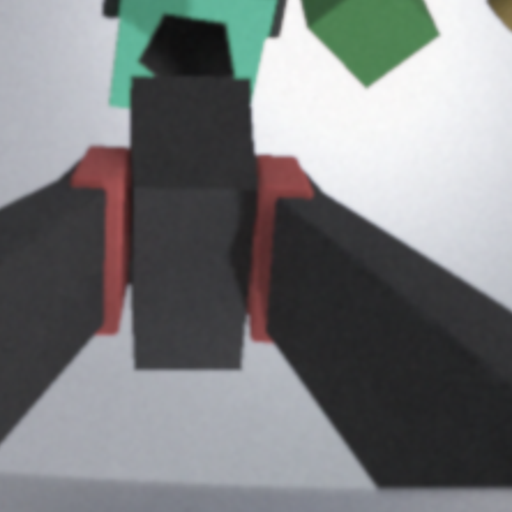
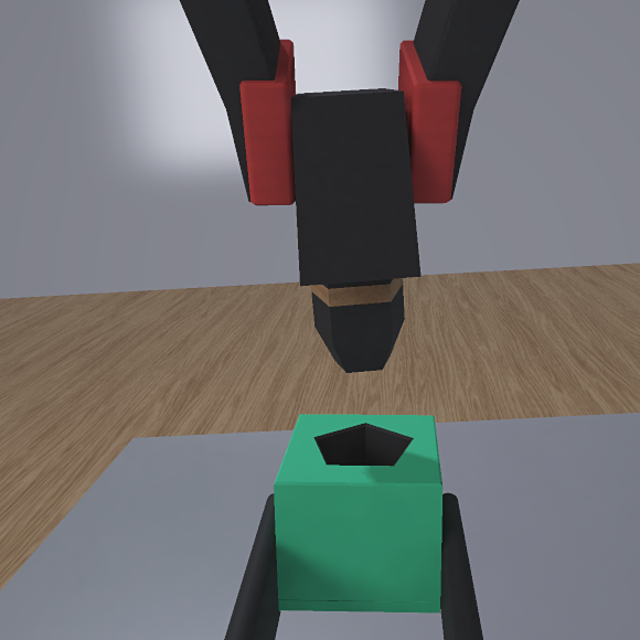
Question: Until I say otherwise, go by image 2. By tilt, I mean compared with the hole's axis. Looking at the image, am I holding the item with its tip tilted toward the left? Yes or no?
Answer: No
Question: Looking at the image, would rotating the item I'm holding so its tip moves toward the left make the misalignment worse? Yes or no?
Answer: No
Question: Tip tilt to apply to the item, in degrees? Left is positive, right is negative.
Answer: +3°
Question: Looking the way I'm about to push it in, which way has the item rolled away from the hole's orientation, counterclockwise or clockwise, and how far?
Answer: Counterclockwise, 6°.
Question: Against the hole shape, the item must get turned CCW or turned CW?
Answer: CW
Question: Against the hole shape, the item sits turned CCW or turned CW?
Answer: CCW
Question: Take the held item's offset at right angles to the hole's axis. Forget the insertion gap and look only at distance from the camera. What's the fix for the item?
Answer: Move it toward the camera.
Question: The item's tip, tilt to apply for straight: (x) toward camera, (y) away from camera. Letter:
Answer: x
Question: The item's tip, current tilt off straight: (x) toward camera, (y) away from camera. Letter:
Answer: y
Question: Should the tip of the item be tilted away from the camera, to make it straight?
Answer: No
